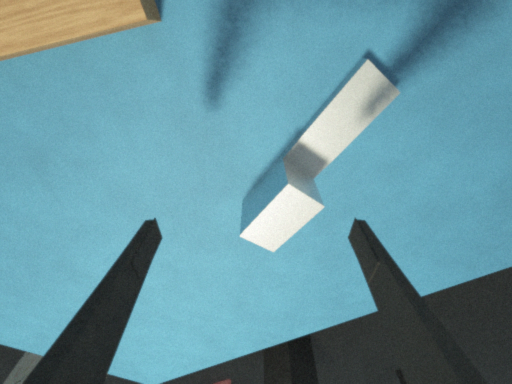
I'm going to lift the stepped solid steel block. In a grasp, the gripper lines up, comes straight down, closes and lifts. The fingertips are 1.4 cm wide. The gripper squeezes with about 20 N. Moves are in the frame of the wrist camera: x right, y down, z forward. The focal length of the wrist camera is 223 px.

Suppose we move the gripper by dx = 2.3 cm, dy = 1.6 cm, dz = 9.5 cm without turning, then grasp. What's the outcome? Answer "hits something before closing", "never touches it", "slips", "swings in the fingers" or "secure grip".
slips
